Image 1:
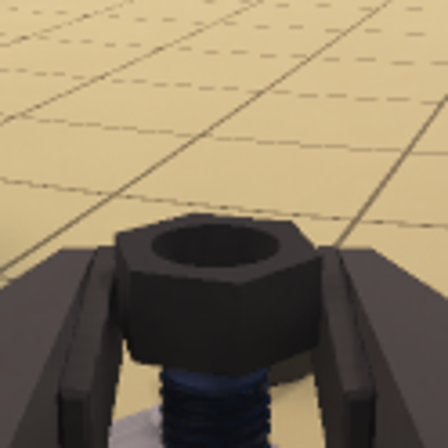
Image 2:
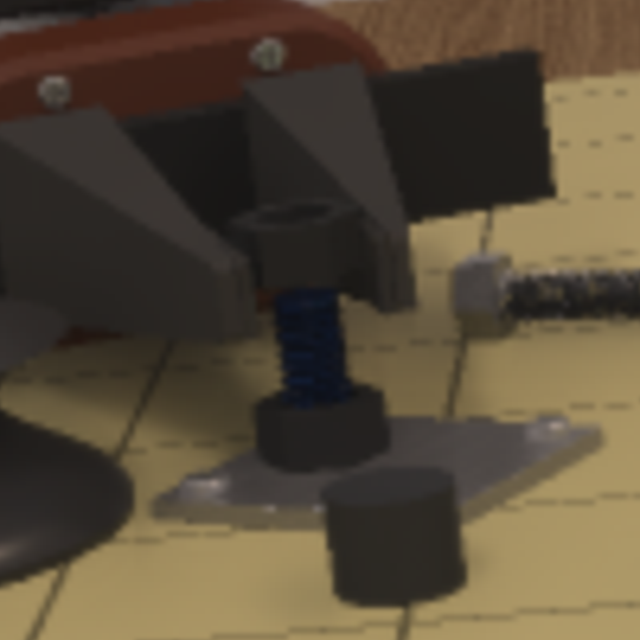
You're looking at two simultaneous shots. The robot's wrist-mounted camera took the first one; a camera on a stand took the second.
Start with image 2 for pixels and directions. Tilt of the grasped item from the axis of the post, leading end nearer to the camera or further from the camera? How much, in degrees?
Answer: 0 deg
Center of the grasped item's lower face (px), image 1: [215, 335]
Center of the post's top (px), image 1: [215, 366]
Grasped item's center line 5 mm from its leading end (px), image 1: [215, 282]
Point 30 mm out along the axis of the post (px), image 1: [214, 32]
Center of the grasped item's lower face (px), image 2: [301, 274]
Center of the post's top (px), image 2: [304, 295]
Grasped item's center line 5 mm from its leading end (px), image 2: [296, 239]
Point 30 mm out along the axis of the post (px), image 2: [277, 83]
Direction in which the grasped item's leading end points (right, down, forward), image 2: [0.14, 0.97, 0.17]
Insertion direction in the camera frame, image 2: [0.14, 0.98, 0.17]
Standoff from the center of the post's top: 3 mm
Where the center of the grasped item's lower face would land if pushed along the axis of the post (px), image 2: [304, 295]
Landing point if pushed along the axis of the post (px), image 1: [215, 366]
